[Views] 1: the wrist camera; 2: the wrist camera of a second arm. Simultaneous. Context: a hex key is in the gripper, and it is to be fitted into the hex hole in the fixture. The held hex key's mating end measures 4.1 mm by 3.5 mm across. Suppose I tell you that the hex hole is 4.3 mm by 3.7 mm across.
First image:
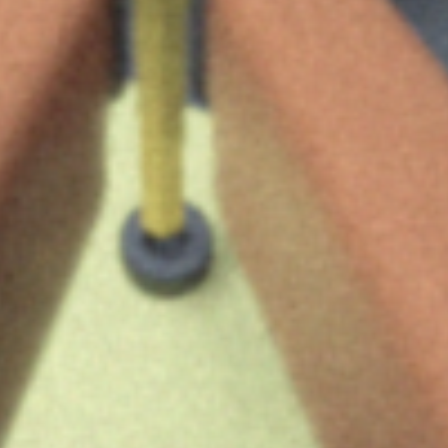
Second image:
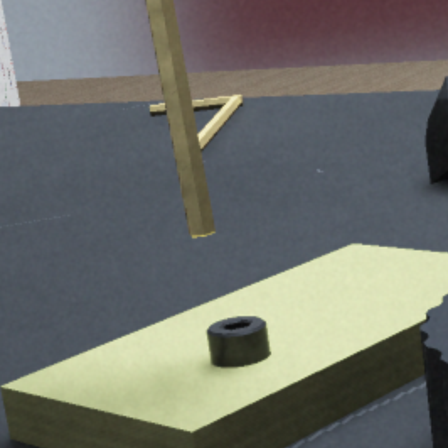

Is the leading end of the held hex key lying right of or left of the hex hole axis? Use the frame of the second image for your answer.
Left

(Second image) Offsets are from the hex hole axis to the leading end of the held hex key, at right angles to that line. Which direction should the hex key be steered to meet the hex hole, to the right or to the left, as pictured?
It should be steered to the right.

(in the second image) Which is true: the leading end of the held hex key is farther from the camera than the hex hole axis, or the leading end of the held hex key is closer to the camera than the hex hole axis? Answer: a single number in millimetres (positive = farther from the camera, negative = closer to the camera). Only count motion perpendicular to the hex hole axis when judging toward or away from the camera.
2

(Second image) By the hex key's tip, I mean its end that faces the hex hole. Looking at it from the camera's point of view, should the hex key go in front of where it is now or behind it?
front

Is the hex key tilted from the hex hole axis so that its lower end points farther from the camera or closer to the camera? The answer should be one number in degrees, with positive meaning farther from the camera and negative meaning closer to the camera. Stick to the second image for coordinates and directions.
-1
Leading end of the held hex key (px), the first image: (162, 215)
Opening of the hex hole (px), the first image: (166, 237)
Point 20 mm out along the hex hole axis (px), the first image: (167, 148)
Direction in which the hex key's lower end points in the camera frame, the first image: [0.01, 0.54, 0.84]
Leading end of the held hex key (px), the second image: (202, 234)
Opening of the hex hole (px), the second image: (236, 324)
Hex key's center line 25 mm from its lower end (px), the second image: (169, 54)
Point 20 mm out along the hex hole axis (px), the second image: (215, 185)
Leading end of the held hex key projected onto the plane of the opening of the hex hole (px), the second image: (216, 324)
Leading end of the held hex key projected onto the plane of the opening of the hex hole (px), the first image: (161, 269)

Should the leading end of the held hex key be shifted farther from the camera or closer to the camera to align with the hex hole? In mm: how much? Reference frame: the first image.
Farther, 3 mm
